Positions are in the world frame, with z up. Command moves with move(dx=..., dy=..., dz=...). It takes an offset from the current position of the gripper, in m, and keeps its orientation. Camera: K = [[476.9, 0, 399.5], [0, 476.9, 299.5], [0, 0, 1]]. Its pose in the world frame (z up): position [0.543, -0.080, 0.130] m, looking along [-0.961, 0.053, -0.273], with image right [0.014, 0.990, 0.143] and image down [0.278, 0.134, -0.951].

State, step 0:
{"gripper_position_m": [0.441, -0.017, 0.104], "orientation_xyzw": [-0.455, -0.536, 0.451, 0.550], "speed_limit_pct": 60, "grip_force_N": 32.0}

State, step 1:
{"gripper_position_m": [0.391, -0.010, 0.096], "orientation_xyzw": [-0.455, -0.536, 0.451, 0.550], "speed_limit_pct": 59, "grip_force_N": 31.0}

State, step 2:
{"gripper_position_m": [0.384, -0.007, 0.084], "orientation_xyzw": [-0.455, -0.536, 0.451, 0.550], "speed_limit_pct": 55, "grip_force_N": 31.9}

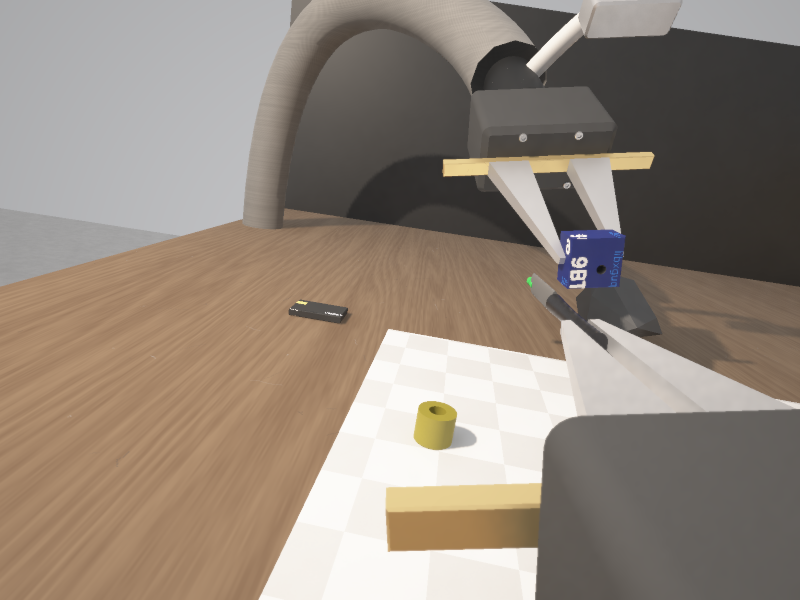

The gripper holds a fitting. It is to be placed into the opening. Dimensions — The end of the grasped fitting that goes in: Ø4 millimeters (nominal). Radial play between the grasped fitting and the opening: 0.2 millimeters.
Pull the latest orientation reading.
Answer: [-0.455, -0.536, 0.451, 0.550]
